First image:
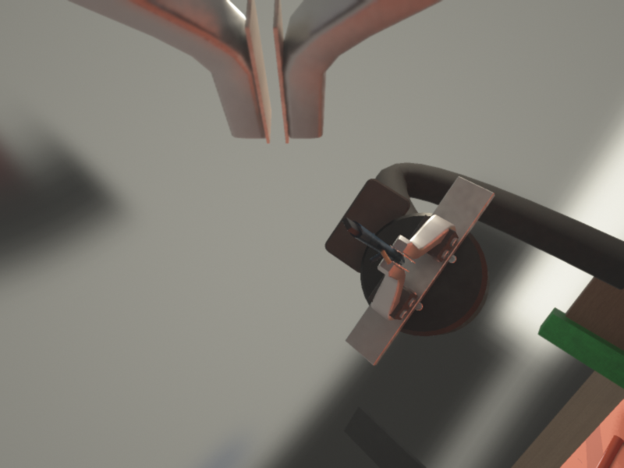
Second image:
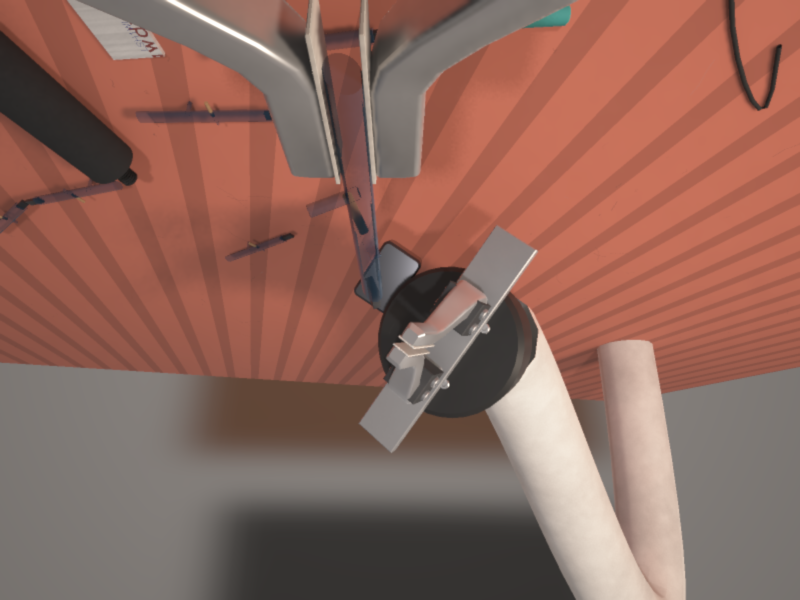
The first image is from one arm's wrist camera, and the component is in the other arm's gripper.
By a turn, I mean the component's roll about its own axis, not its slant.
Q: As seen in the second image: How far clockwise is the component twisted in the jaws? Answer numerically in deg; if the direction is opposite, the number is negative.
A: -24
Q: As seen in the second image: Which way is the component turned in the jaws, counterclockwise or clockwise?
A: counterclockwise
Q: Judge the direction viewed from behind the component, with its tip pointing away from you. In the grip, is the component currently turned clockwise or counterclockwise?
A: counterclockwise
